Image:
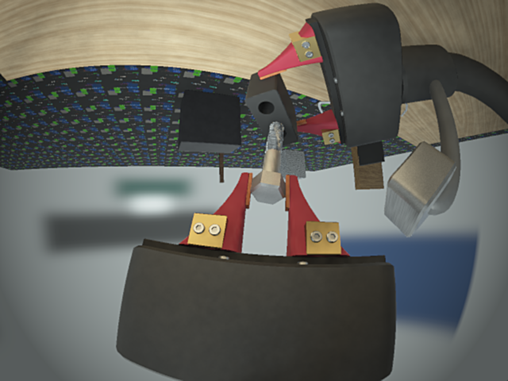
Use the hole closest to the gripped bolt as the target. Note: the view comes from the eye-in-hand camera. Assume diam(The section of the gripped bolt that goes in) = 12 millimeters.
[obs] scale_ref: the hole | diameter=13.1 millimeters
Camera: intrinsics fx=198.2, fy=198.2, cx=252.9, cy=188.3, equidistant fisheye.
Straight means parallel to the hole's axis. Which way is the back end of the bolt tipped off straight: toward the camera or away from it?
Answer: The back end is tipped toward the camera.

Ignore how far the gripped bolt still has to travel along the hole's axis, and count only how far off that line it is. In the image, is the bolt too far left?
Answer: Yes

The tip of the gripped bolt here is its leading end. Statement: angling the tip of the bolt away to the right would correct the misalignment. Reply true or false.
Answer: false

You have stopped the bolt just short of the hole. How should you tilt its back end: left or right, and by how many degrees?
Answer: Right, 3°

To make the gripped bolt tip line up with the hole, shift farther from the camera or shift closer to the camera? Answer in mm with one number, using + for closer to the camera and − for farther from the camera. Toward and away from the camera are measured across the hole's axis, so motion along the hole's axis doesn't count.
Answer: -7.9

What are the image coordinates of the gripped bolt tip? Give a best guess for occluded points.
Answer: (276, 127)

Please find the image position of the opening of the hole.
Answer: (279, 133)

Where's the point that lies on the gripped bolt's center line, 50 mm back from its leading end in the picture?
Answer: (271, 168)

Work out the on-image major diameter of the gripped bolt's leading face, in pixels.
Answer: 14 px

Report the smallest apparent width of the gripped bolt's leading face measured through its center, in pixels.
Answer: 11 px

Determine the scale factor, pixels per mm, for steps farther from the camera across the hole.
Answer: 0.8

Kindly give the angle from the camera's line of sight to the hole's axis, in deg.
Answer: 42 degrees

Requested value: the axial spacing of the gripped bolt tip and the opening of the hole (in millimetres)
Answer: 0.9 mm

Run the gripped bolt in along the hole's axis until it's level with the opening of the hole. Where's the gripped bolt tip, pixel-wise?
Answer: (276, 126)
